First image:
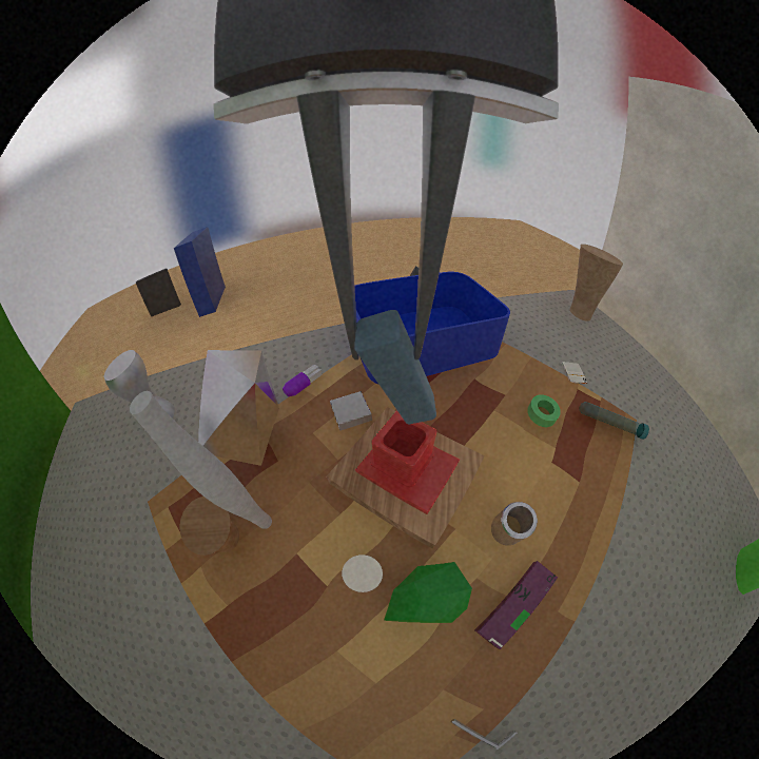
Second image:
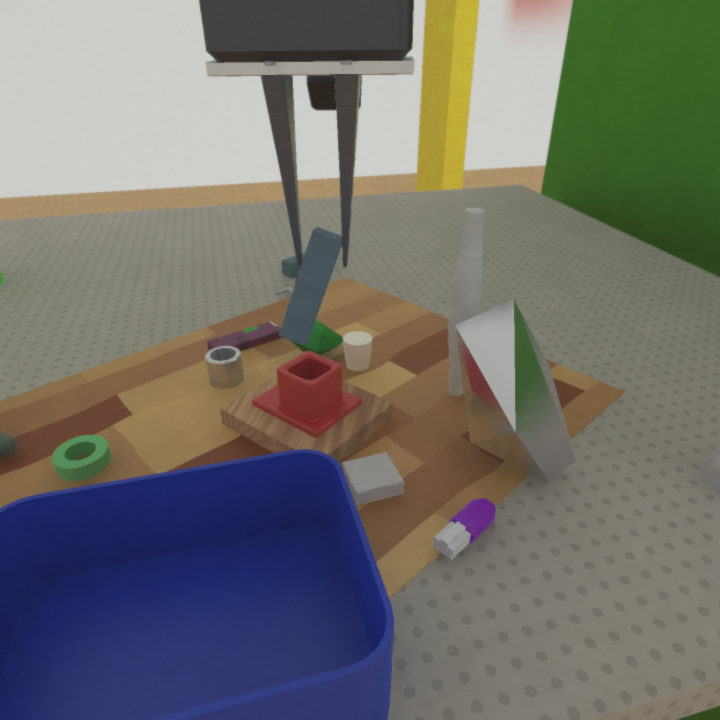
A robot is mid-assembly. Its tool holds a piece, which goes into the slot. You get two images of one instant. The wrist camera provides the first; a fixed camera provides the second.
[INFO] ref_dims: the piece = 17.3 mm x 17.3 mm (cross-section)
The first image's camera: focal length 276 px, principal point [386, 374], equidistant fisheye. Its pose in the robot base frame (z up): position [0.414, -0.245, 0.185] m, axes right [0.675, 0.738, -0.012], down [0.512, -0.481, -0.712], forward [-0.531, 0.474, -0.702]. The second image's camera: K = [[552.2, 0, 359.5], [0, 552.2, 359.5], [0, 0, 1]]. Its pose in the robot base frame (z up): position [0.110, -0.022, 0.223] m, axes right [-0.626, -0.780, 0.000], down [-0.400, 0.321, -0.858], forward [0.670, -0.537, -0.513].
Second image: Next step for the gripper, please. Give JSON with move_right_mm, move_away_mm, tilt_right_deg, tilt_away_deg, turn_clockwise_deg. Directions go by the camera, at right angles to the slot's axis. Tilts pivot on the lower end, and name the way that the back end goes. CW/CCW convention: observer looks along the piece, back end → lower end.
{"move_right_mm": 7.9, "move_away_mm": 1.8, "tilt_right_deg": -21, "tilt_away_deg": -5, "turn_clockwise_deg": 34}

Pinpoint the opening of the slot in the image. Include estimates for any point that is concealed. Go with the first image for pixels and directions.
[404, 436]

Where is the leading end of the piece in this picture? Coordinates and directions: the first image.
[419, 408]

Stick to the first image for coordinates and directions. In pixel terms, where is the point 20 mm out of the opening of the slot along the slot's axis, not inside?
[406, 416]

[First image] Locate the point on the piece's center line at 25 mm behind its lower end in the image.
[406, 384]

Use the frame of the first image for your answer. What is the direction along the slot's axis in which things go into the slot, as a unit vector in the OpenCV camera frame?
[0.01, 0.71, 0.70]

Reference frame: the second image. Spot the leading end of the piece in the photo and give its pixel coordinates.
[294, 336]

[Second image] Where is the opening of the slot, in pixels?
[309, 366]

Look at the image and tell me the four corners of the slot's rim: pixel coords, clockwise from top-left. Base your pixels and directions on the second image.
[284, 368], [308, 354], [334, 365], [310, 380]

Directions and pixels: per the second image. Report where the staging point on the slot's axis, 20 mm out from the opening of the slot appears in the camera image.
[307, 338]

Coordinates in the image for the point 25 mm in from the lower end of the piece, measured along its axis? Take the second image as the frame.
[307, 297]

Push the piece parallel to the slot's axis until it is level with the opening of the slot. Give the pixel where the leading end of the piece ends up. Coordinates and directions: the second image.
[296, 369]

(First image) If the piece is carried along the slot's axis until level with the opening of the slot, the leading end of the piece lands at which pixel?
[416, 431]
